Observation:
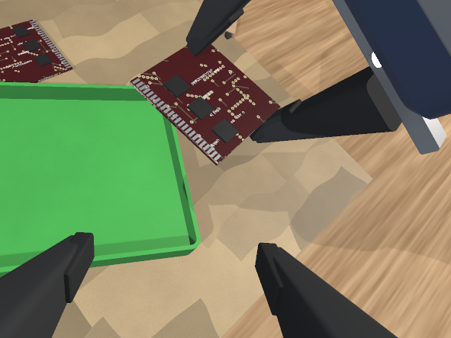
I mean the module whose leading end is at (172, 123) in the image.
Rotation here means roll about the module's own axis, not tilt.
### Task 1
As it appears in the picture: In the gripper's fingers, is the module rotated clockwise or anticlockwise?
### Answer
Anticlockwise
